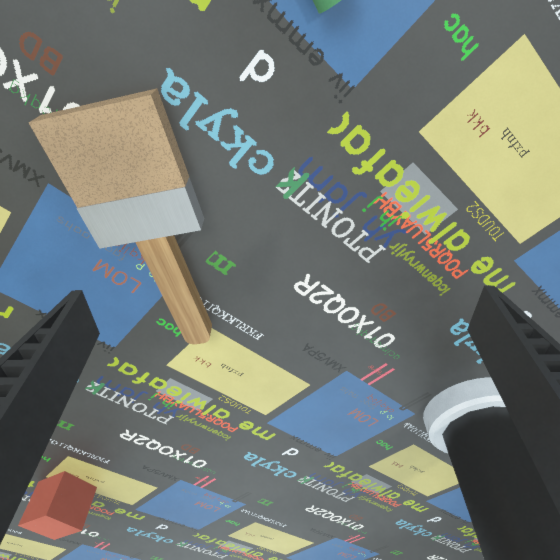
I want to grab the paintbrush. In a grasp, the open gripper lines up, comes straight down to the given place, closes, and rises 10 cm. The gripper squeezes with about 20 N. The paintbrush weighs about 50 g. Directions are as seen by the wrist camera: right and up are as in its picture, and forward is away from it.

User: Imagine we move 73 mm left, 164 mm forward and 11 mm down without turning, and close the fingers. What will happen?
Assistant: It's held firmly, and lifts cleanly.
